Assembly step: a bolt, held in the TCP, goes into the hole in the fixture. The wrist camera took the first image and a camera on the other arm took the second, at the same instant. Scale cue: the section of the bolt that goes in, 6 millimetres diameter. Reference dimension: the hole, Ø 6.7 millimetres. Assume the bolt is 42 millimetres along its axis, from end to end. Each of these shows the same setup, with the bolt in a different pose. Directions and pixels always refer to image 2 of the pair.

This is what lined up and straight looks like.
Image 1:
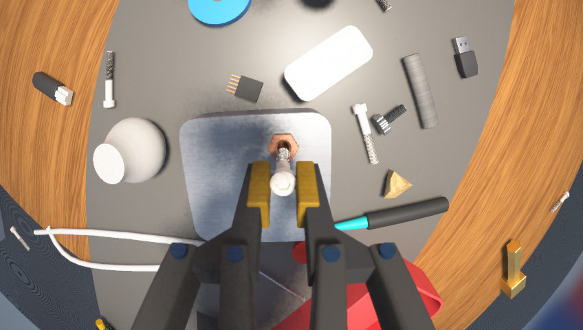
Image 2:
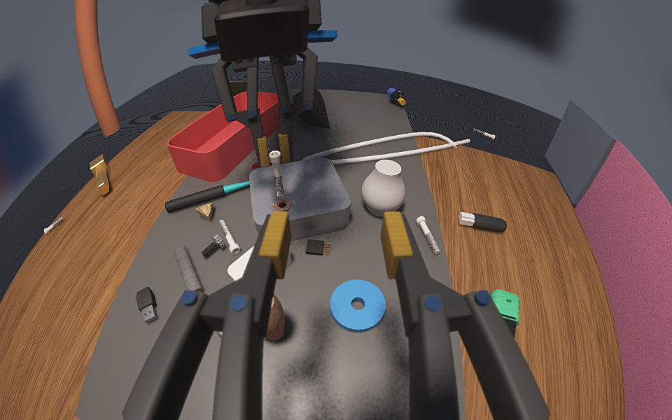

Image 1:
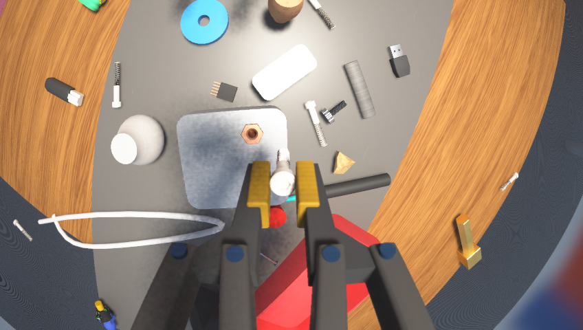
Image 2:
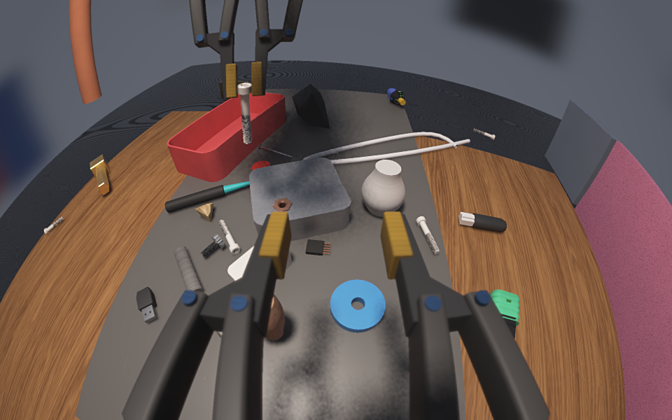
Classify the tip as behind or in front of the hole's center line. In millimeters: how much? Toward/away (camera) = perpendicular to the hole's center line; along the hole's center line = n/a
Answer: in front, 1.9 mm
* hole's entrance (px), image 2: x=282, y=204

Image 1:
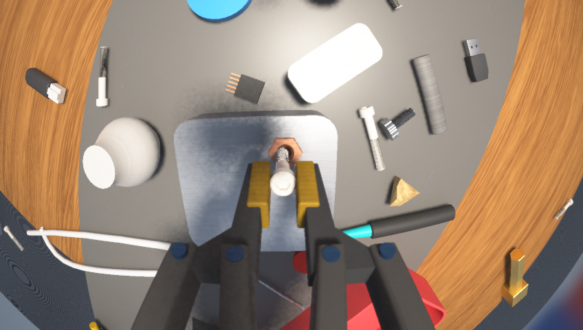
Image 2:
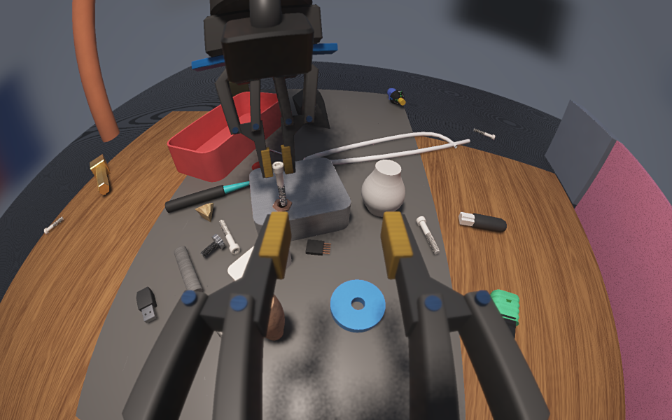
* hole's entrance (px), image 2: x=282, y=204

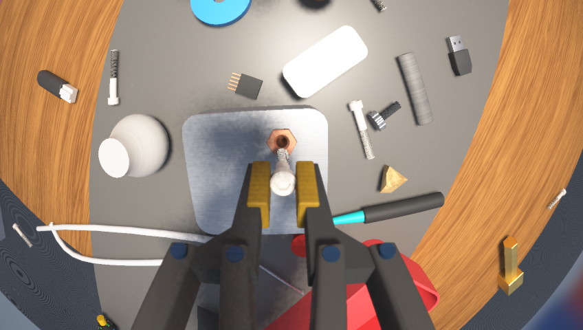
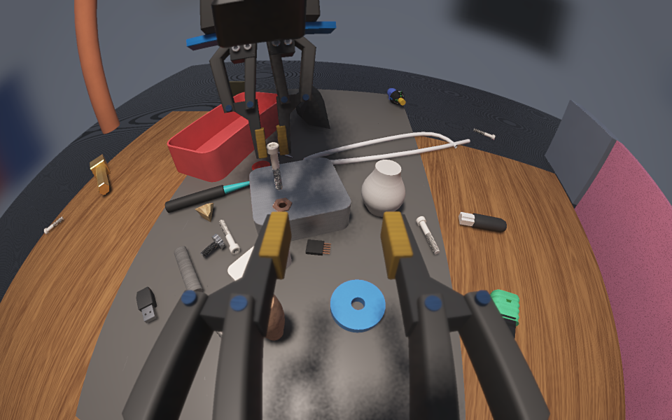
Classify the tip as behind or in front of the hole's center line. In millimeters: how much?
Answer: behind, 1.9 mm
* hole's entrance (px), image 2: x=282, y=204

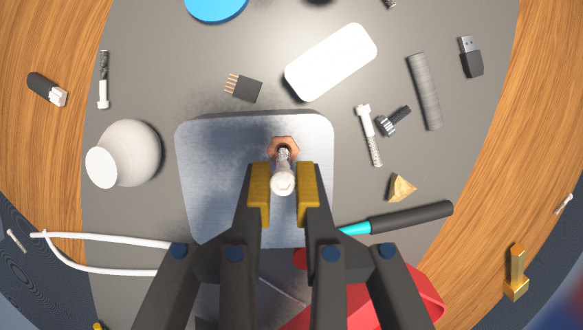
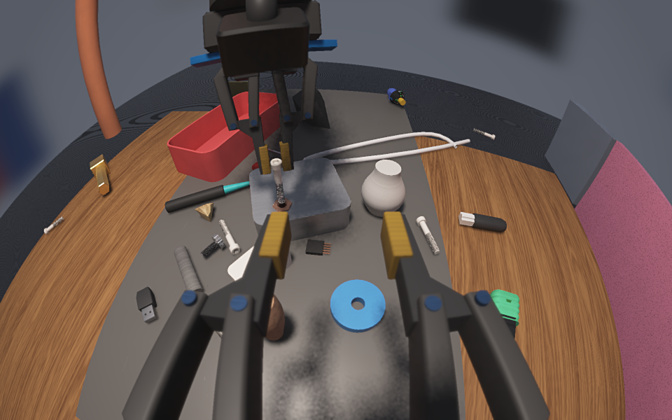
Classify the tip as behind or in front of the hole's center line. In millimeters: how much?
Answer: behind, 0.1 mm
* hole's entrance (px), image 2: x=282, y=204

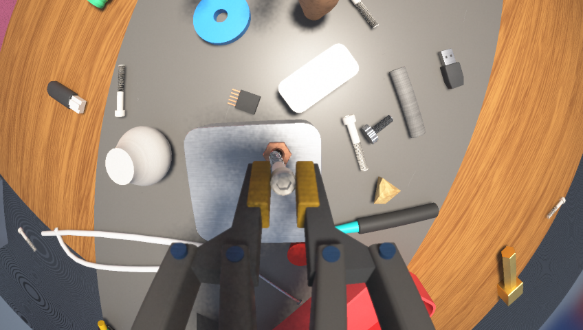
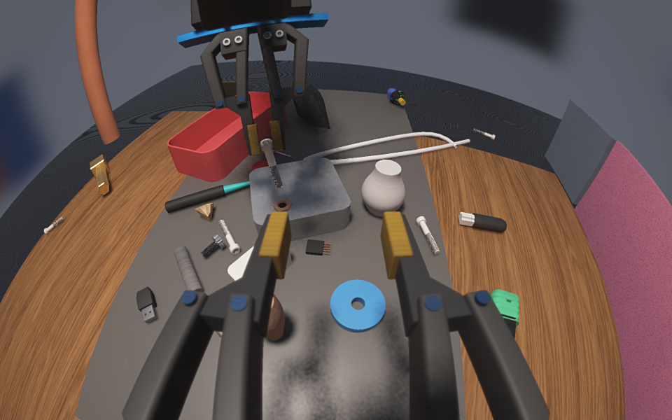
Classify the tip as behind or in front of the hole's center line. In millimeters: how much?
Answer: in front, 4.6 mm
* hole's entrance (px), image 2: x=282, y=204
